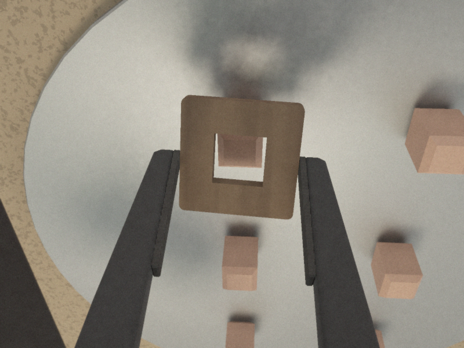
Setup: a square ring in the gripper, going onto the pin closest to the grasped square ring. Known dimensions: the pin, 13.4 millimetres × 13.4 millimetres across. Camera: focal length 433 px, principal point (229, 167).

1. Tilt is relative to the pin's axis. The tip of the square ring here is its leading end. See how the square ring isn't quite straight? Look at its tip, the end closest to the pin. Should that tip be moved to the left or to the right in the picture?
Left

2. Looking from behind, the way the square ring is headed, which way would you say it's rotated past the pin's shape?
Clockwise.

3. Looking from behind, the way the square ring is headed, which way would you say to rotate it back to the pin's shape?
Counterclockwise.

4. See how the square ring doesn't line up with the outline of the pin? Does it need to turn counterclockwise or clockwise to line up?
counterclockwise

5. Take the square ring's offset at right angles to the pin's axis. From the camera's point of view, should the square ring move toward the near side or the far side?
Toward the far side.

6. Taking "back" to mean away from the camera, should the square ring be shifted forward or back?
back

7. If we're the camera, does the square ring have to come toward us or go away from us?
away from us

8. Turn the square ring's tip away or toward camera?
toward
